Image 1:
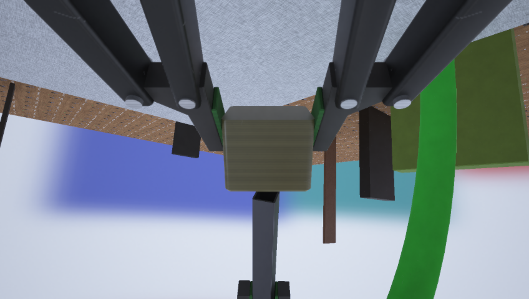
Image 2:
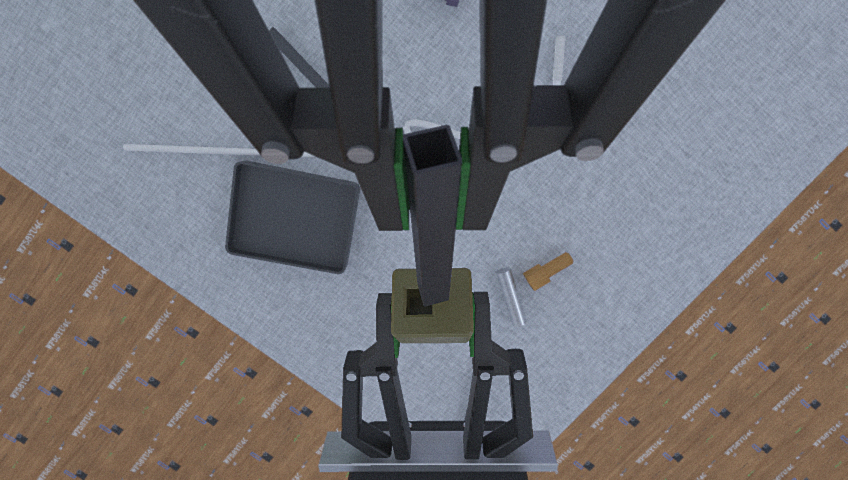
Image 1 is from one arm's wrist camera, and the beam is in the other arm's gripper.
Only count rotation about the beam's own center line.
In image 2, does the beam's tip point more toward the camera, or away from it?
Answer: away
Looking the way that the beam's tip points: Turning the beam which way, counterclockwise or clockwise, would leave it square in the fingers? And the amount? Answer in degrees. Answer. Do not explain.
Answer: clockwise, 15°
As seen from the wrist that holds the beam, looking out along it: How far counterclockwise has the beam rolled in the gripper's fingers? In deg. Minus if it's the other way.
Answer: 15
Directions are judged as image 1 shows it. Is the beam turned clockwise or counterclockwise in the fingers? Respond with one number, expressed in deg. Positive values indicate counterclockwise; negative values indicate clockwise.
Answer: -15
